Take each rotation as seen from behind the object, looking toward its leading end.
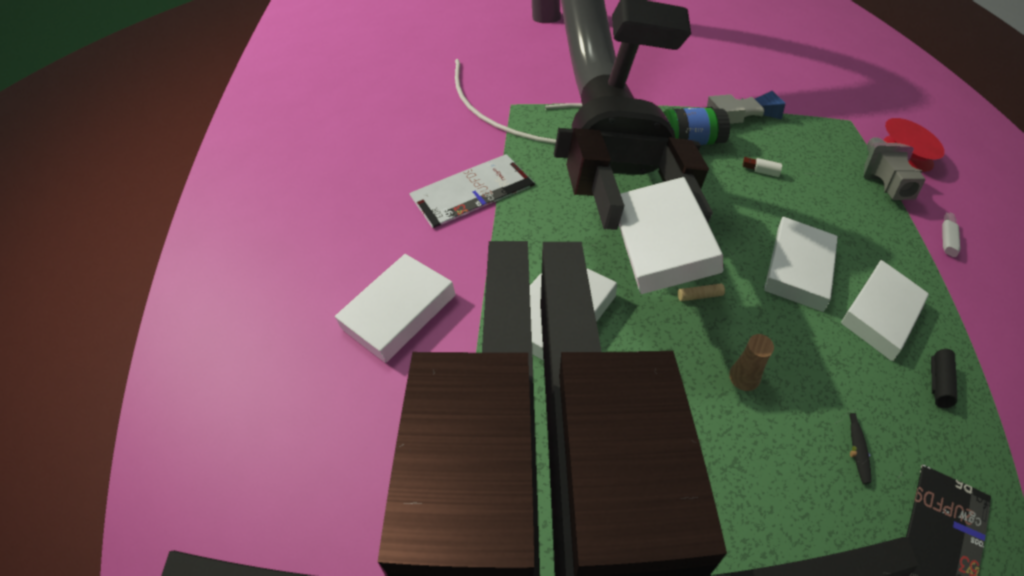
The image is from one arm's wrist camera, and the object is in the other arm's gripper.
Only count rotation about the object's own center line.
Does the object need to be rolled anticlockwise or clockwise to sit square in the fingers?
Anticlockwise
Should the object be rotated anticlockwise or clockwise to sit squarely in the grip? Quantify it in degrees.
Anticlockwise, 23.5 deg
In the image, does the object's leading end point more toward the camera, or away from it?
Toward
